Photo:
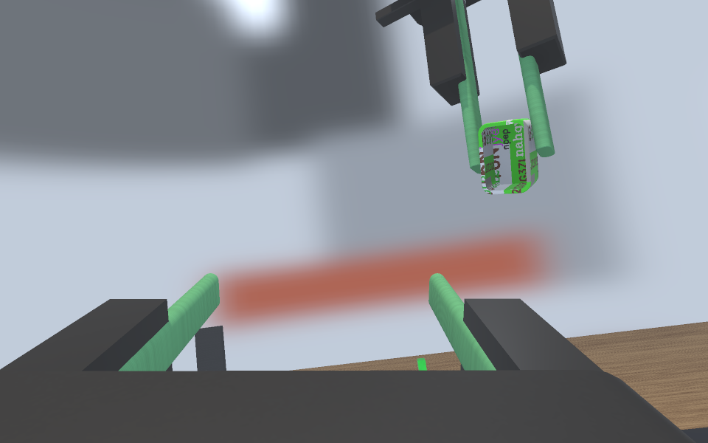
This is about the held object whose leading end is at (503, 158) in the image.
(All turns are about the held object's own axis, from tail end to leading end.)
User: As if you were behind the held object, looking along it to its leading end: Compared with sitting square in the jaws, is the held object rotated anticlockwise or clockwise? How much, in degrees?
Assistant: 10 deg anticlockwise
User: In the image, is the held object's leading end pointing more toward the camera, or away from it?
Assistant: toward
